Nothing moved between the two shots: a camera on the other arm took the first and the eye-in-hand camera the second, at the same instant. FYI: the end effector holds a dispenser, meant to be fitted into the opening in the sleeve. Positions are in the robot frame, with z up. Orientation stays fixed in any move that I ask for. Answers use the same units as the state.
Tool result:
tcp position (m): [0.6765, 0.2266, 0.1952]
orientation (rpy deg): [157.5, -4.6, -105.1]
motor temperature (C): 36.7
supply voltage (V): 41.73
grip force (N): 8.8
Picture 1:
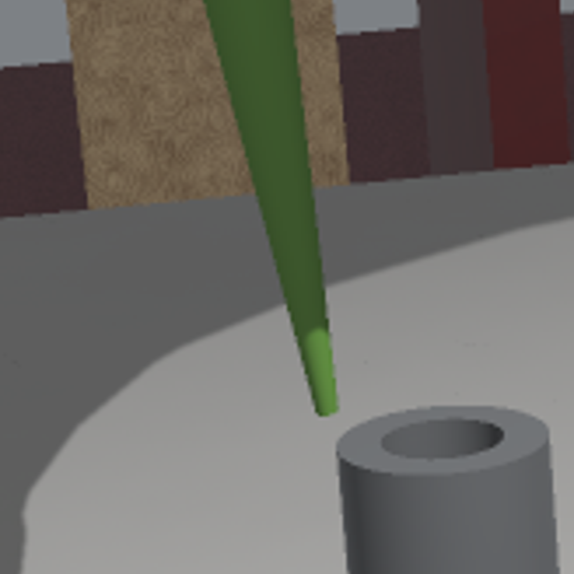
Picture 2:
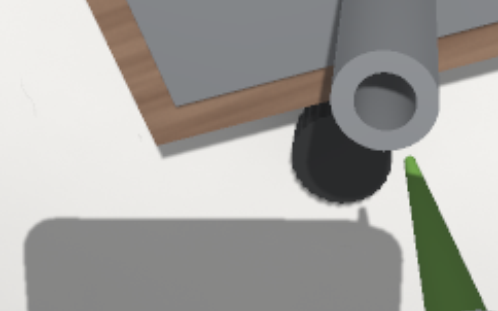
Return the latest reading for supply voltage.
41.73 V
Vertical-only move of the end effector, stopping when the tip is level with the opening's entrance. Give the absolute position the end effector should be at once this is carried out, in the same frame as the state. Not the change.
[0.6765, 0.2266, 0.1937]
